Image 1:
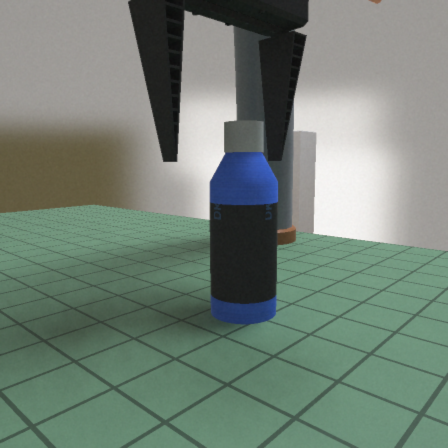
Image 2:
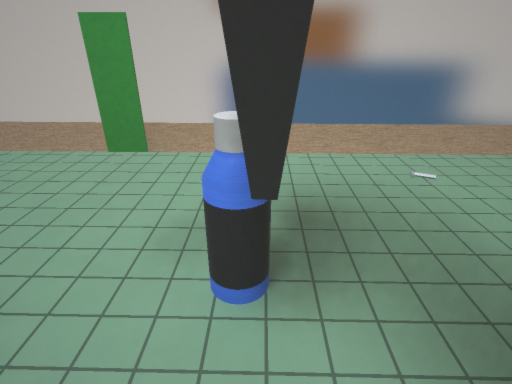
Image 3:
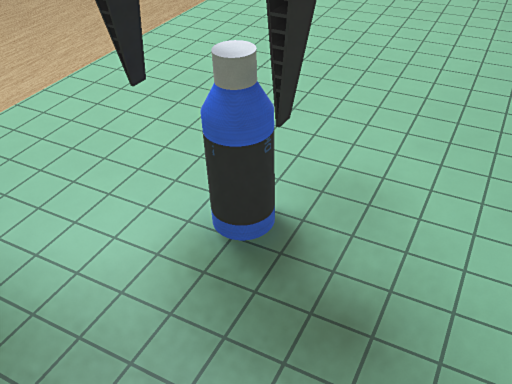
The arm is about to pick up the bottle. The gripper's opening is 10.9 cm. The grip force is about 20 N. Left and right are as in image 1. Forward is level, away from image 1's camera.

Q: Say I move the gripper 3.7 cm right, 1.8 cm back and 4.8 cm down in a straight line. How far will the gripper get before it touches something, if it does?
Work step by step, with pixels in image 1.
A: Path of the gripper's tip: [228, 161] to [279, 226]
Height above the table: 11.3 cm to 6.5 cm
Nothing is in the way.
Answer: All the way
